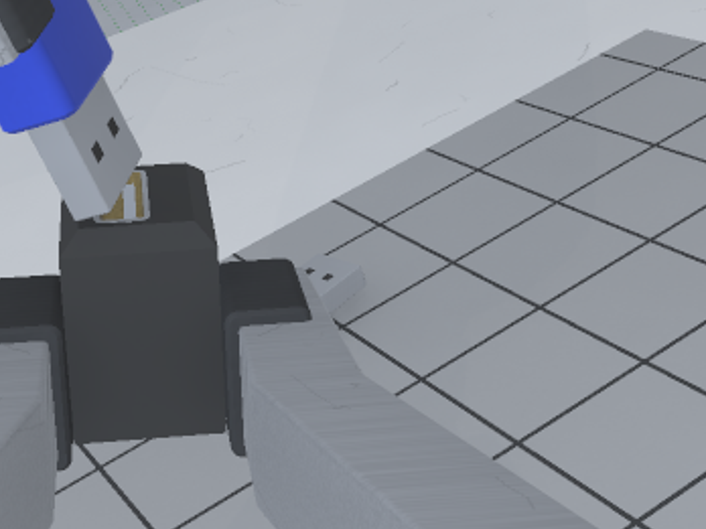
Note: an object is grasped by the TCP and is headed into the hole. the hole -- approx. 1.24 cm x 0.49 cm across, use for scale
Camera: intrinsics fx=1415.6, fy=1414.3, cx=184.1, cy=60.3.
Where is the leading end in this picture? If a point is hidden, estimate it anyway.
(110, 188)
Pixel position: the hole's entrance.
(120, 195)
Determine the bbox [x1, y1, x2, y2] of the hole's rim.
[99, 172, 144, 221]
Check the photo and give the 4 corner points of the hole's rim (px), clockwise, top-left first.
(99, 174), (140, 172), (144, 218), (99, 221)
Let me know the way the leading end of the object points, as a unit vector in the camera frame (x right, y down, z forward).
[0.41, 0.85, 0.33]
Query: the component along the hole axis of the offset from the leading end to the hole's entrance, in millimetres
2.9
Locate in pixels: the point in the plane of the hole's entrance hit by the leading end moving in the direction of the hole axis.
(112, 212)
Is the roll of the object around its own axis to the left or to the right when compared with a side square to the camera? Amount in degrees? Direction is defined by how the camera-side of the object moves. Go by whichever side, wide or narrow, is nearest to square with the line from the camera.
31 degrees left
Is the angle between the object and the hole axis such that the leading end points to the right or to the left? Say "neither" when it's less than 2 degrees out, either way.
Right
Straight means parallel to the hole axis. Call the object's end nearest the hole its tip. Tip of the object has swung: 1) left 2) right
2
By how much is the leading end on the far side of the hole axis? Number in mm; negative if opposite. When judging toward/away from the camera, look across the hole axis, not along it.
-4.2
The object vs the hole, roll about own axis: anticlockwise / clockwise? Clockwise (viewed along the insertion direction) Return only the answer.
Clockwise
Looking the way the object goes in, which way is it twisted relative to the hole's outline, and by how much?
Clockwise, 21°
